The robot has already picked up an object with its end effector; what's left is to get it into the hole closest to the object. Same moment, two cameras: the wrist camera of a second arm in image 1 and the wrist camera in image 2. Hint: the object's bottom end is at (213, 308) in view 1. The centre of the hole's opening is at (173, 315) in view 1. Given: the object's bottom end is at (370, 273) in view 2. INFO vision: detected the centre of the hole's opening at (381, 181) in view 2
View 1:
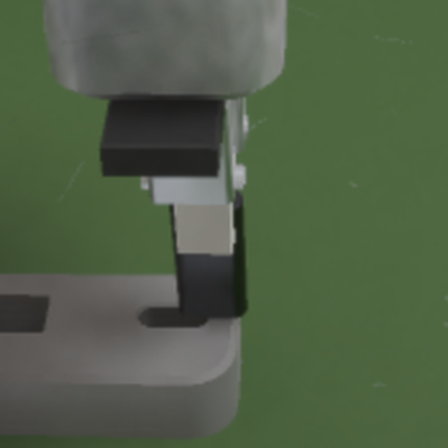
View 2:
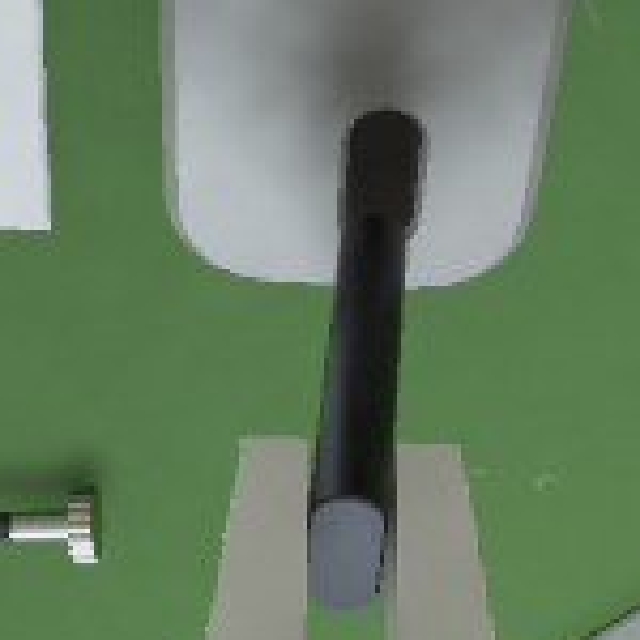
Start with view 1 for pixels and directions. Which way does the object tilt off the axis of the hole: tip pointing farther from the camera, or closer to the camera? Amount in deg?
farther, 4 degrees
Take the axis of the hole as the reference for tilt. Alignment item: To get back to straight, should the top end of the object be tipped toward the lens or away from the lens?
The top end should be tipped 4° away from the lens.
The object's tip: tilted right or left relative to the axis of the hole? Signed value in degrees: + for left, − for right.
-1
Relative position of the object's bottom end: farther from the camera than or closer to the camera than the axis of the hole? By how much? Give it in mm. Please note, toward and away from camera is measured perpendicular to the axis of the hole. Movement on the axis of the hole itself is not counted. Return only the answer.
closer, 1 mm
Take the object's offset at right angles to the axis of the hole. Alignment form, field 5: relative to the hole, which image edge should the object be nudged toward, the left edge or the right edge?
Left edge
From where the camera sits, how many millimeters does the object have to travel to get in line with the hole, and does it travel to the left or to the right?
9 mm, to the left
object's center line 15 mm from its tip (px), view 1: (210, 260)
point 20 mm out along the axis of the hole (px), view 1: (167, 247)
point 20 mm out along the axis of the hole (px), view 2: (385, 338)
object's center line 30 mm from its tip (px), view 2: (347, 527)
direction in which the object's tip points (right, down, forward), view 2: [0.08, -0.80, 0.59]
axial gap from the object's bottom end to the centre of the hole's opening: 3 mm
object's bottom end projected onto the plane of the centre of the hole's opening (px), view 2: (370, 254)
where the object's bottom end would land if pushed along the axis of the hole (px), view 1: (213, 317)
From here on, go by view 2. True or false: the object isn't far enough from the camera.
False
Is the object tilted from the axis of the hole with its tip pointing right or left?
right
